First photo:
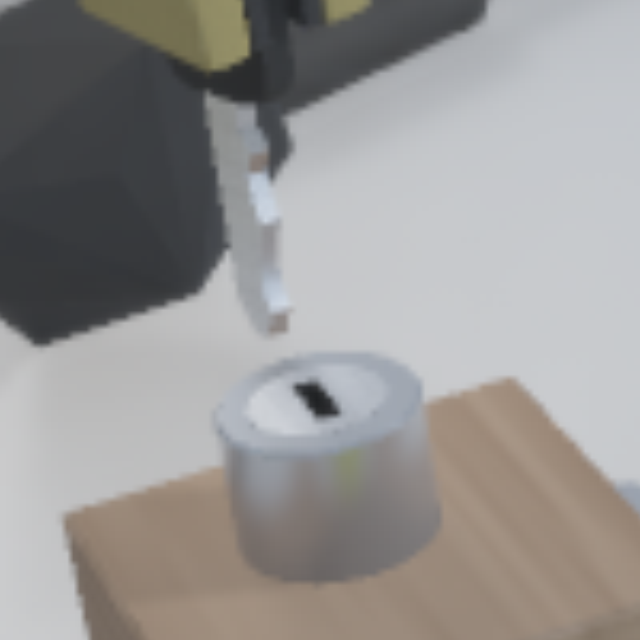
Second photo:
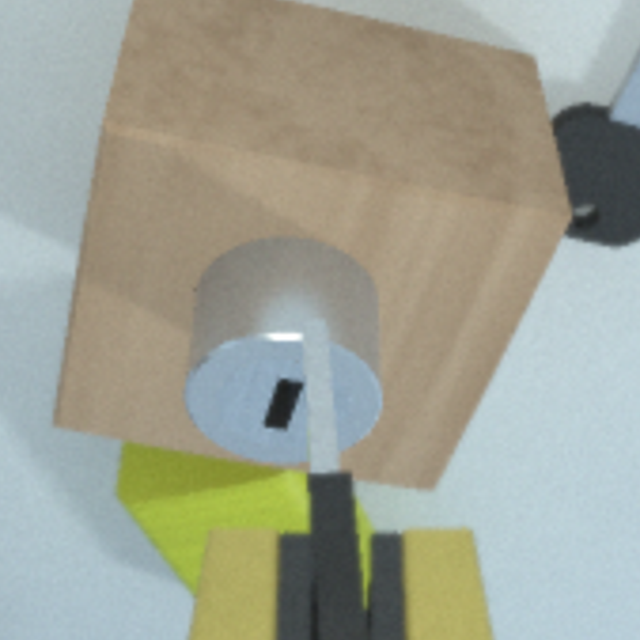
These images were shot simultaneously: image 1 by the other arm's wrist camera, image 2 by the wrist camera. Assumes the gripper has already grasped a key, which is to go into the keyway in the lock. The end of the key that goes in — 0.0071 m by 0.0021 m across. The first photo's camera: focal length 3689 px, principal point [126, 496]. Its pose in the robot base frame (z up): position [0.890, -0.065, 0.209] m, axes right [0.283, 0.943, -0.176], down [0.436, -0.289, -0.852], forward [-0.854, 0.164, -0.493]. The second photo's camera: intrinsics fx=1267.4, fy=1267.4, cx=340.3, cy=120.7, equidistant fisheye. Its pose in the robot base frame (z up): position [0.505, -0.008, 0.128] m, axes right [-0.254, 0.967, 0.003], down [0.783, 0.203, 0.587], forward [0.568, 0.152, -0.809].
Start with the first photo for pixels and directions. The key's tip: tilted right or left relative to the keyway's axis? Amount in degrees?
0.7 degrees left
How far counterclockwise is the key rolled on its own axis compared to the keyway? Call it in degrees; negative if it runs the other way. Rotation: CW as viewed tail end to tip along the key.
+14.7
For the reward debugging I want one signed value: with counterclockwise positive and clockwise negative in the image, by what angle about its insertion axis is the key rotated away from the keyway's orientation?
14.7°
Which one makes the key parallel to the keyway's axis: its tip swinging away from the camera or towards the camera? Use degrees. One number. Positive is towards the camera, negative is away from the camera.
-6.4
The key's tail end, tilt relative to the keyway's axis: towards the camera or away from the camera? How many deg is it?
6.4 degrees away
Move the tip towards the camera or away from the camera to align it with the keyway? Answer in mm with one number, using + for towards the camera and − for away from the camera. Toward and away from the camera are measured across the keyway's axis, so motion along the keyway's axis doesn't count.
+12
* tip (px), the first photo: [271, 332]
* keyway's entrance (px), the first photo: [317, 400]
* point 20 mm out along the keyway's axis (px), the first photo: [283, 208]
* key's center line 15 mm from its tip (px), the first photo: [247, 185]
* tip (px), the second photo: [312, 329]
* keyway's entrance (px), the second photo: [282, 404]
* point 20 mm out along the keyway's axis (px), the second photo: [276, 572]
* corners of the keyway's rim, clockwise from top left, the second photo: [278, 377], [304, 381], [286, 430], [262, 426]
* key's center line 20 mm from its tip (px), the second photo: [325, 490]
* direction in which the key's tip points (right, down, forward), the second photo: [-0.07, -0.51, 0.86]
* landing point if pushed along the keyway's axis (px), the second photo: [313, 317]
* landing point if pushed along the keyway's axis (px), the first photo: [273, 346]
